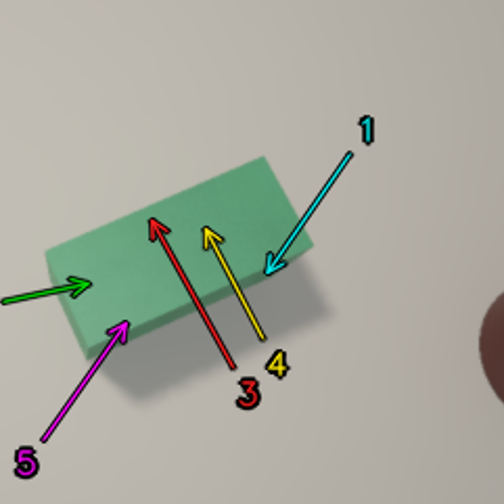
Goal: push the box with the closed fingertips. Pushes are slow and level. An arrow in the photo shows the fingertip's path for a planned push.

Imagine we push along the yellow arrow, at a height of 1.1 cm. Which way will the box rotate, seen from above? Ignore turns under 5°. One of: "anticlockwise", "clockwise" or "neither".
anticlockwise

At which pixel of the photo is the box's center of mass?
(169, 265)

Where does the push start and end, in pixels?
From (262, 338) to (205, 229)
